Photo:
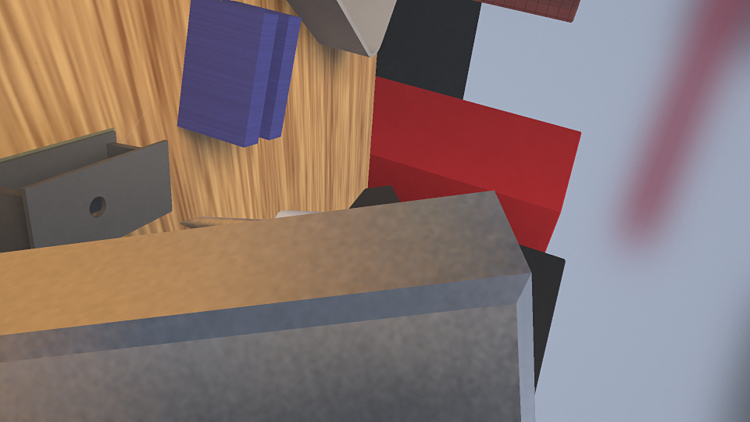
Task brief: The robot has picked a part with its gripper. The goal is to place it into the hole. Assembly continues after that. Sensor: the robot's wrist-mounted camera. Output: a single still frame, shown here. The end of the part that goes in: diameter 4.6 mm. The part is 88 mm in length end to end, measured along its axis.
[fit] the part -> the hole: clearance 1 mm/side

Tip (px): (180, 223)
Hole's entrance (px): (97, 207)
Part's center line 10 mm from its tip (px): (209, 225)
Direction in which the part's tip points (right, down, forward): [-0.93, -0.04, 0.37]
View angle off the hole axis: 48 deg
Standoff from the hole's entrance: 2.94 cm
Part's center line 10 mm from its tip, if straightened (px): (210, 230)
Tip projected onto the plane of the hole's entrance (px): (97, 204)
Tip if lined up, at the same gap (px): (180, 225)
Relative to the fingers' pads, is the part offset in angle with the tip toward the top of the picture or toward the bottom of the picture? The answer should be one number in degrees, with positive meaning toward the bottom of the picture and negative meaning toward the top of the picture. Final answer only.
0
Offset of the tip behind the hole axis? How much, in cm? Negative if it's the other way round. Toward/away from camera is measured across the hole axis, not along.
-0.03
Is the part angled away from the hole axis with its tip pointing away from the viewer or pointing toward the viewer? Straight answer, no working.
Away
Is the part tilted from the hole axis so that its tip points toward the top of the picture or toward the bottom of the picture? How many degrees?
Down, 8 deg
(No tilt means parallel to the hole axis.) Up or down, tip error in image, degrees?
Down 8°
